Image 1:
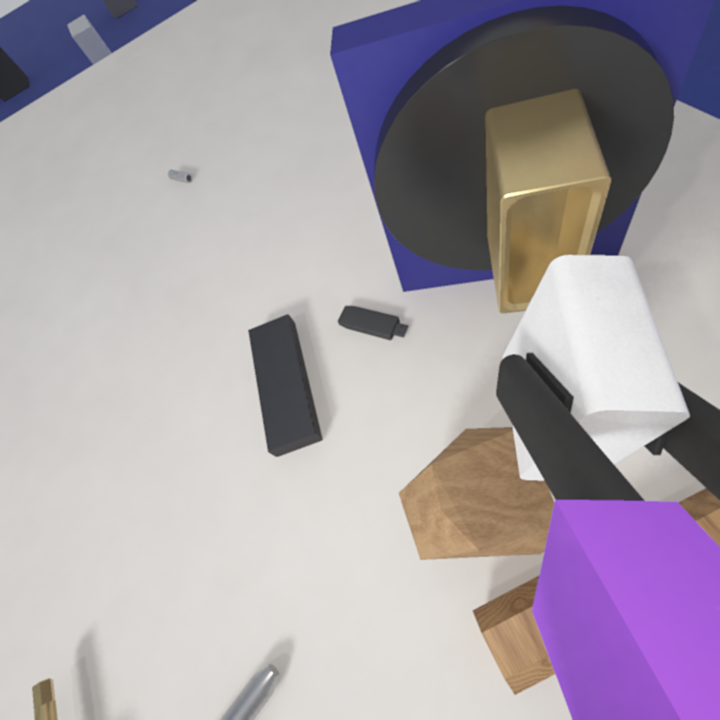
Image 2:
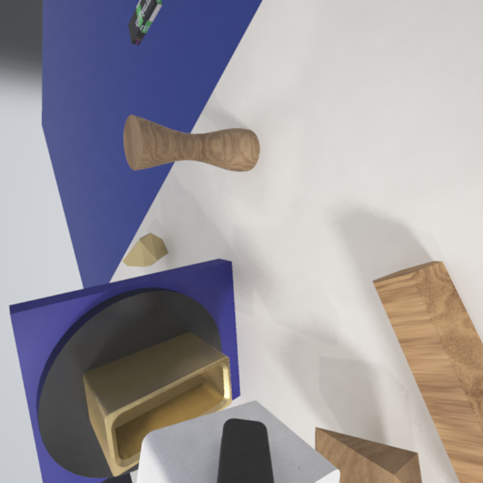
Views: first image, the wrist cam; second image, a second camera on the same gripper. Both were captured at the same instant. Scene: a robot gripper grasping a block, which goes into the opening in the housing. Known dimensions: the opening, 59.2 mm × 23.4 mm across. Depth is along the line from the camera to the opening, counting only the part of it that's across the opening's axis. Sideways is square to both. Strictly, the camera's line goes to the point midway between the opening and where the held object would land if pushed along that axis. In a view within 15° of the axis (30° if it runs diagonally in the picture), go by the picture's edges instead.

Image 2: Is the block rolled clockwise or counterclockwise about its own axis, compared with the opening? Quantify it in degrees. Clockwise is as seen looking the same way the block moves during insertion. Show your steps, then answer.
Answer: Across its leading end, its midline runs from (139, 462) to (256, 420)
Matched to the opening, that would run from (139, 480) to (257, 407)
So it's rolled about 14° clockwise
Final answer: 14 degrees clockwise
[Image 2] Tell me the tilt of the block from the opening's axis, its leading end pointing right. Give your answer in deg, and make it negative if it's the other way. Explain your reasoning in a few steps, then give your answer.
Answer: Leading end at (206, 438)
10 mm back along its center line: (218, 454)
If it were straight, that would be at (219, 453)
The difference has a component of 1.5 px left
At about 2.83 px/mm, that's 1.5 / 2.83 = 0.5 mm
Its rear end leans asin(0.5 / 10) = 3° that way, so its leading end points right
Final answer: 3
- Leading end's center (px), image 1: (556, 317)
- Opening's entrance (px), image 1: (544, 259)
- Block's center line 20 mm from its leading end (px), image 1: (569, 370)
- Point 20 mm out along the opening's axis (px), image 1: (554, 305)
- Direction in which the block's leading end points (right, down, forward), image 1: [0.04, -0.86, 0.51]
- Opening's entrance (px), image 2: (178, 409)
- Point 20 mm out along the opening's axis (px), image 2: (199, 433)
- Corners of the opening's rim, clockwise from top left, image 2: (114, 420), (224, 363), (227, 401), (121, 466)
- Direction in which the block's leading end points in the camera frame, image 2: [-0.59, -0.10, 0.80]
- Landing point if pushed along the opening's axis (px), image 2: (179, 409)
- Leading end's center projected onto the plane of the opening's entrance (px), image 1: (544, 260)
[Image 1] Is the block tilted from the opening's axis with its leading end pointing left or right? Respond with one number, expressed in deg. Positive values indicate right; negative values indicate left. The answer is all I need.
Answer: 0
